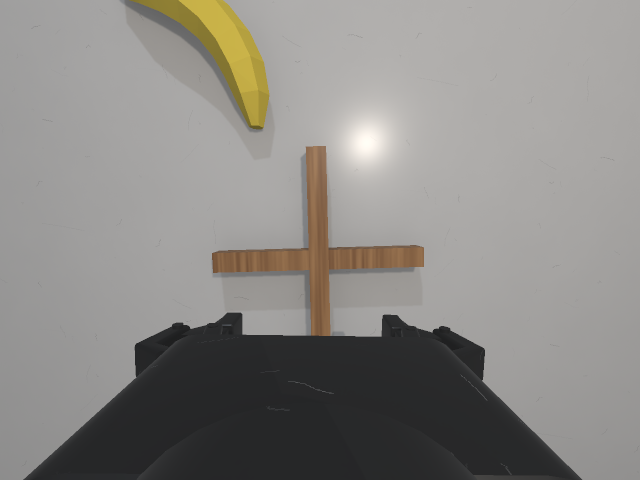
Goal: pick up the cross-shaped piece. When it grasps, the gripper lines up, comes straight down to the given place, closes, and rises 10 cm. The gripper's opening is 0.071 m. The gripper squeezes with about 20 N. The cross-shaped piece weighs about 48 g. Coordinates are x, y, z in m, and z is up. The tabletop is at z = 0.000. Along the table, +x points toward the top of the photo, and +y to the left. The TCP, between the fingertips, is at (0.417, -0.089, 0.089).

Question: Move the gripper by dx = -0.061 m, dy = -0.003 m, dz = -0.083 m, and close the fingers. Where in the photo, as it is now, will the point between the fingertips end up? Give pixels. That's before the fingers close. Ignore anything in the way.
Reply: (316, 359)

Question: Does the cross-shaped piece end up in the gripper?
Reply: Yes.

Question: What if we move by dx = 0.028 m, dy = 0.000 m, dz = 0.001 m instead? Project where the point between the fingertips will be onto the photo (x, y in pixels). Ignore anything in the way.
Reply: (312, 273)

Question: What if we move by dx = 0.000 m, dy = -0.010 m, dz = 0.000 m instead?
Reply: (332, 325)

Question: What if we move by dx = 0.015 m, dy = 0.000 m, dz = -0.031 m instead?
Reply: (312, 282)

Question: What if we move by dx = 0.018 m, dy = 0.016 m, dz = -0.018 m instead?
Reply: (283, 283)

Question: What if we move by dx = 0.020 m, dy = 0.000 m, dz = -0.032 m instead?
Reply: (312, 274)

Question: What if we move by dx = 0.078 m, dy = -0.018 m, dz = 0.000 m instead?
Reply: (347, 171)

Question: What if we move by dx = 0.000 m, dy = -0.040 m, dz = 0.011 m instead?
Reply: (397, 334)

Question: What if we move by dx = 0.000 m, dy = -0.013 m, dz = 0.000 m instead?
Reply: (338, 325)
